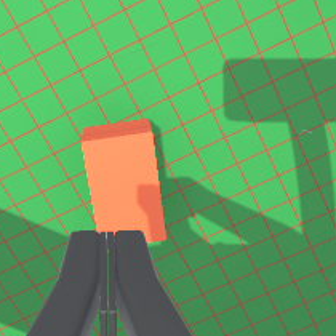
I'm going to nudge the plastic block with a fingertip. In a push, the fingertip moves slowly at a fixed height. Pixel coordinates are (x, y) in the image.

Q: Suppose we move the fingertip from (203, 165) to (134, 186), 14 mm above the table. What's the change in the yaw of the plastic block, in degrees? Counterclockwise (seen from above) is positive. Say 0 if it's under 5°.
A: 0
